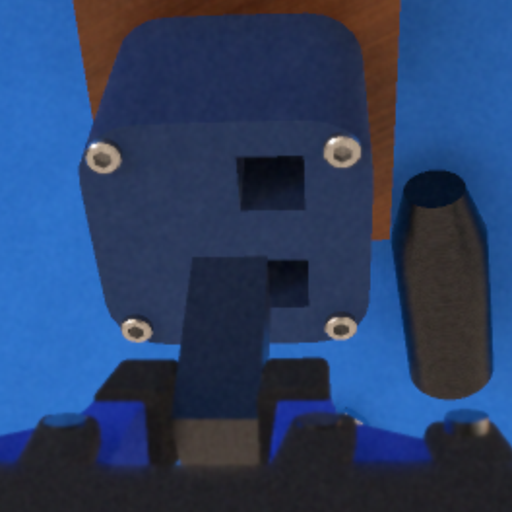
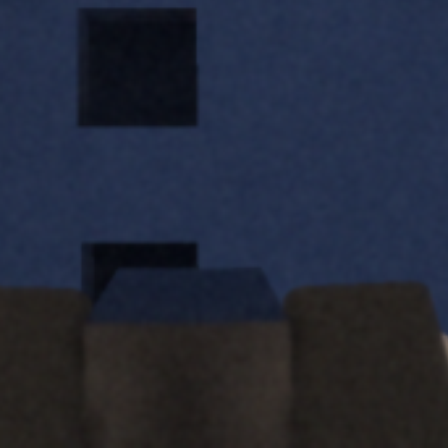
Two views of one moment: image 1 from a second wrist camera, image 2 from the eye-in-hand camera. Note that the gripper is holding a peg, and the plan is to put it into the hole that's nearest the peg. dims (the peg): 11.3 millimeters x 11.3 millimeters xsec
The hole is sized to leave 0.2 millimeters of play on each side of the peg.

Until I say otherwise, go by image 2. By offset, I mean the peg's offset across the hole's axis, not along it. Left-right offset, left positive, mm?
-5.1 mm
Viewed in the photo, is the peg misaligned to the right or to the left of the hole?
Right
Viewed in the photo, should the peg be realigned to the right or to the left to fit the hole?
Left
